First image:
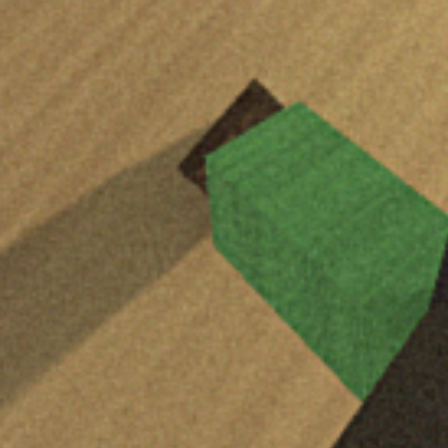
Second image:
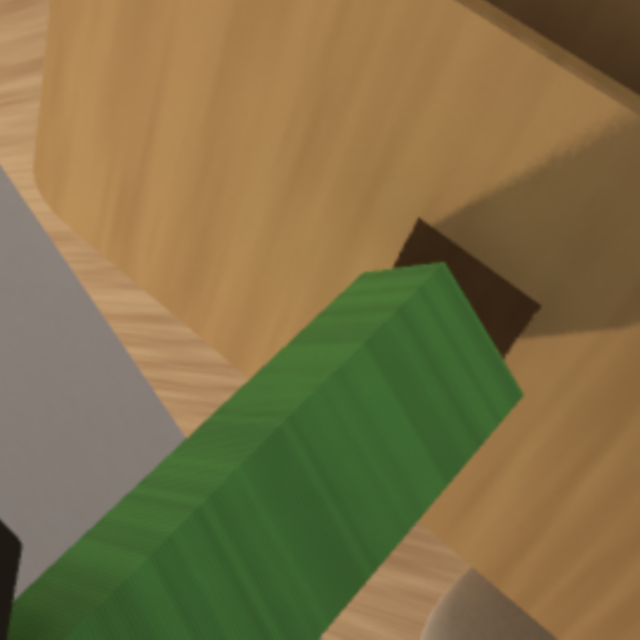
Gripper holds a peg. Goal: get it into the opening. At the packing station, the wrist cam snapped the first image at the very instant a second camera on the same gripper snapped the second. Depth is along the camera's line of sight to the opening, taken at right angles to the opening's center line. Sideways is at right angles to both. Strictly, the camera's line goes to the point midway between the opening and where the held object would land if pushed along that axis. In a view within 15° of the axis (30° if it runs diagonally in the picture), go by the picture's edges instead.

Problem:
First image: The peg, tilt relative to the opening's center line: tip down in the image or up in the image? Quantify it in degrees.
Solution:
Up, 2 degrees

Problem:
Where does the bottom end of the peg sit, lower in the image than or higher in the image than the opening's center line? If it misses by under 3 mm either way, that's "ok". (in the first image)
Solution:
ok

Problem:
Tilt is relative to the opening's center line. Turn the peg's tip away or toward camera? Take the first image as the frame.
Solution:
away

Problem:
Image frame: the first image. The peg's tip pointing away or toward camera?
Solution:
toward

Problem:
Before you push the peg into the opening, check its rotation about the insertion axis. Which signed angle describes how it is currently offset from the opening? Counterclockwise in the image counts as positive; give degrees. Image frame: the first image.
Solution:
-28°

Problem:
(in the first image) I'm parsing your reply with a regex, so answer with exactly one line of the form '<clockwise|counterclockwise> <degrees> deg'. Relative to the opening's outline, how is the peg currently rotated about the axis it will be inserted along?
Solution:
clockwise 28 deg
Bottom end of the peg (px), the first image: [257, 170]
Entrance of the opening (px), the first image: [246, 148]
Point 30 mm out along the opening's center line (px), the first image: [346, 226]
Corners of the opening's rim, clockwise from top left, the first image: [254, 76], [310, 131], [238, 222], [175, 168]
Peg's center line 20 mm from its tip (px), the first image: [335, 241]
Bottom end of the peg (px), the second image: [439, 330]
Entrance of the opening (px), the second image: [459, 292]
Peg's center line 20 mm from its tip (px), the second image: [322, 452]
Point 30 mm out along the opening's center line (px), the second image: [327, 518]
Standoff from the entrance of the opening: 6.3 mm
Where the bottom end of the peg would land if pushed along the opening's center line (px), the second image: [463, 288]
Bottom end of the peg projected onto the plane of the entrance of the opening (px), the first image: [239, 156]

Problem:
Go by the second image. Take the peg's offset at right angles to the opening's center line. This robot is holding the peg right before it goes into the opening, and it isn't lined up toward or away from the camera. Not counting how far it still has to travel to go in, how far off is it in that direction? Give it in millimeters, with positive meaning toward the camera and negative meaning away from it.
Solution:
+1.4 mm

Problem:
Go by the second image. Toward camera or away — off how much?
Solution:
1.4 mm toward the camera.
